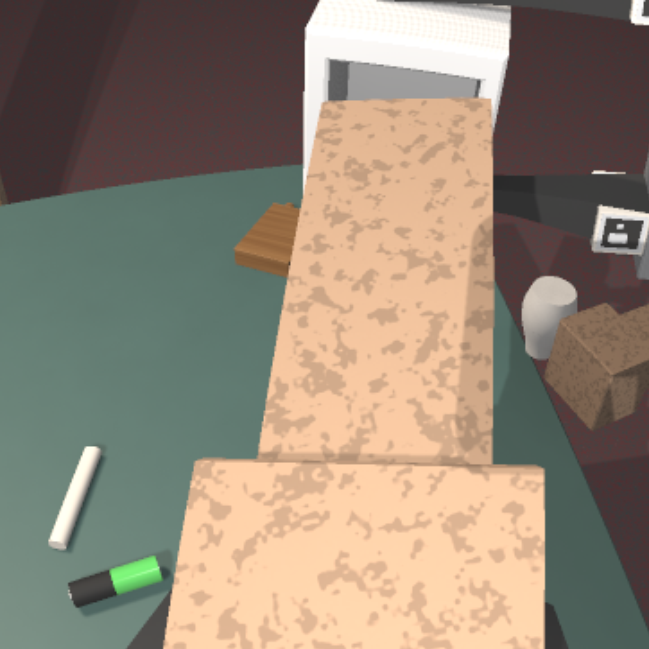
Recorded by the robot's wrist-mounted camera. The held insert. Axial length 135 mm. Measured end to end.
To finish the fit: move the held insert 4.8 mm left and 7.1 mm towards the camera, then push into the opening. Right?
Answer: Not yet. That move goes the wrong way. Swing the held insert's back end 5 degrees left and 7 degrees towards the camera, pivoting on its tip. Turn it 9 degrees clockwise, as seen from its back end. Shift the held insert 4.8 mm left and 7.1 mm away from the camera. Then guide it straight in.
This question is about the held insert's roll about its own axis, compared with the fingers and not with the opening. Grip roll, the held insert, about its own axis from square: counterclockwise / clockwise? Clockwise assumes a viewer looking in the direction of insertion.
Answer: counterclockwise
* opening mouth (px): [398, 132]
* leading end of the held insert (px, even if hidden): [412, 156]
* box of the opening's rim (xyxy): [324, 62, 481, 198]
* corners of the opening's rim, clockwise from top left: [328, 62], [481, 82], [460, 198], [324, 179]
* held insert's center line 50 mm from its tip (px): [398, 322]
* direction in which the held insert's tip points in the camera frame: [0.07, -0.91, 0.42]
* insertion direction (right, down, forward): [0.13, -0.84, 0.53]
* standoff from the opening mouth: 19.4 mm
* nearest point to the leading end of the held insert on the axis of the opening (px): [387, 174]
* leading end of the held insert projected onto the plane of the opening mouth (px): [420, 114]
